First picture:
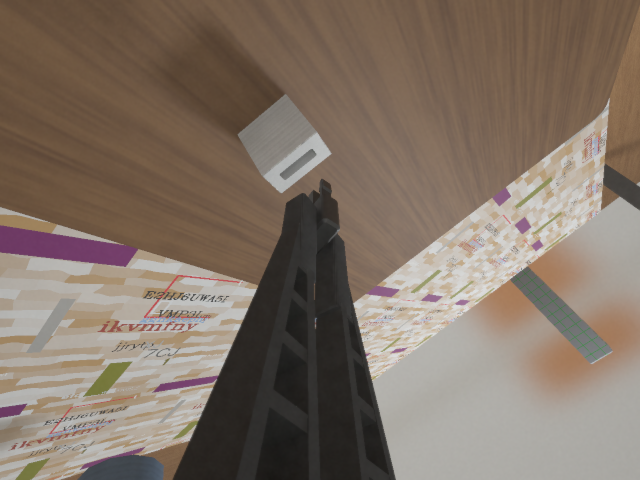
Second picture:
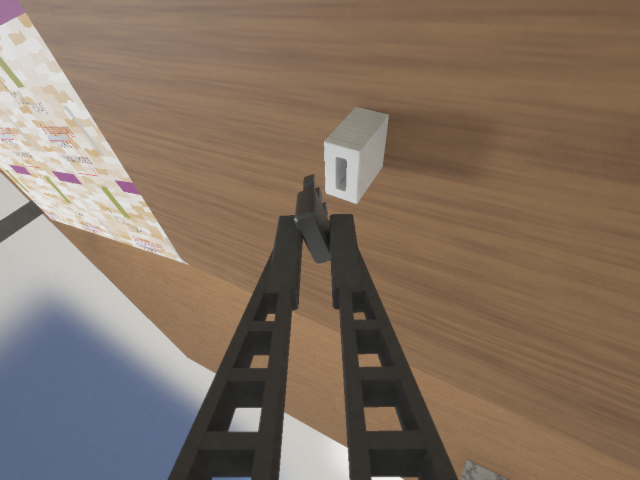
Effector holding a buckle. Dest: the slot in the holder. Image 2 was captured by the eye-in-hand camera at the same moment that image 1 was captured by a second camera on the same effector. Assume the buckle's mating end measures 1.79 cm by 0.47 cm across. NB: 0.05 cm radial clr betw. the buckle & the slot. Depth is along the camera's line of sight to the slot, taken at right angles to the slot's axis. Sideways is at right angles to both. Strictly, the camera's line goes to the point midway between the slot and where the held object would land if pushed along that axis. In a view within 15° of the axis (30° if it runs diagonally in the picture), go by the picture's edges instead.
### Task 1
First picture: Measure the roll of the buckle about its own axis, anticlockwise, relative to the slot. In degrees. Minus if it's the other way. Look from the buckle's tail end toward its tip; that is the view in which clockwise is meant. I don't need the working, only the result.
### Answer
22
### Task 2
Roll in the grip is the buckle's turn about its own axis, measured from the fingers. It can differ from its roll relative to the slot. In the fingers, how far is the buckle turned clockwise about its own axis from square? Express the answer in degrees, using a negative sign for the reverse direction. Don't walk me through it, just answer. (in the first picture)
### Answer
-19
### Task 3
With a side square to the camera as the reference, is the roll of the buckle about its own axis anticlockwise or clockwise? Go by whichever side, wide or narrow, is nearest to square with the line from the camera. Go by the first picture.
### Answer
Clockwise
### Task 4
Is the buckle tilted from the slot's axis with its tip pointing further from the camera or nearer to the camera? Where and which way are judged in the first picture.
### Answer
Further
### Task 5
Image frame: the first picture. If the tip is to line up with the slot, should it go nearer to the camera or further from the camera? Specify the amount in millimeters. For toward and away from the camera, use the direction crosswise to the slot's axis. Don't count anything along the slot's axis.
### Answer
Nearer, 3.9 mm
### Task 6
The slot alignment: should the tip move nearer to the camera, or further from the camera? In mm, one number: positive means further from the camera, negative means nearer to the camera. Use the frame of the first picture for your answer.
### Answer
-3.9
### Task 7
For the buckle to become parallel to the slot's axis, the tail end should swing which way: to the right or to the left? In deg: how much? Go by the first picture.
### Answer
Right, 16°
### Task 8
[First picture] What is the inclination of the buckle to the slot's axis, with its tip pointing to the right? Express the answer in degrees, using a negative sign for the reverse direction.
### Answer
16
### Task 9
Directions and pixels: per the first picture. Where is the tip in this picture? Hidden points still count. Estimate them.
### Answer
(315, 194)
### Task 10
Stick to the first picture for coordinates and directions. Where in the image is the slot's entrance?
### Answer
(298, 164)
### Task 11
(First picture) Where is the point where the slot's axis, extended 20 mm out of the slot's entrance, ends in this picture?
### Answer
(318, 193)
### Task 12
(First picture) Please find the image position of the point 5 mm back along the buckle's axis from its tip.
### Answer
(315, 200)
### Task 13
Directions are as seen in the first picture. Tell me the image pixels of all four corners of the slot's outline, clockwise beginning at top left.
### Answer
(278, 174), (311, 147), (317, 155), (284, 180)
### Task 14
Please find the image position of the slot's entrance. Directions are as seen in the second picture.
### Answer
(340, 174)
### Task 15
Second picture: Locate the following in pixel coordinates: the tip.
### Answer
(315, 191)
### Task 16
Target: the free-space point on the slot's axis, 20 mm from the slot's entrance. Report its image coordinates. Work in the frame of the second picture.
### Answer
(319, 201)
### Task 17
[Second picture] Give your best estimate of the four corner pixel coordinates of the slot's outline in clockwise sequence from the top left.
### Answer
(335, 156), (346, 159), (346, 192), (335, 188)
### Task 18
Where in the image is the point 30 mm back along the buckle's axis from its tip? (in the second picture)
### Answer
(315, 230)
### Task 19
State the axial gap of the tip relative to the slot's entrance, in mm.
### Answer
16.6 mm
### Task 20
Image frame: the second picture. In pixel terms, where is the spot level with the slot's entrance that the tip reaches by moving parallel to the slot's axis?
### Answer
(333, 169)
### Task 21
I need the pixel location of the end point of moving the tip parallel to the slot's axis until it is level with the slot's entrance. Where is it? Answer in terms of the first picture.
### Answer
(299, 171)
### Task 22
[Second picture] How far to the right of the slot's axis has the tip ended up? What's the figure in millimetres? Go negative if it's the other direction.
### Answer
-4.1
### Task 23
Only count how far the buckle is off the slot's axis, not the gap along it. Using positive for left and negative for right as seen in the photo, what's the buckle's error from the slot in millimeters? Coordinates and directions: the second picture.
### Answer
+4.1 mm
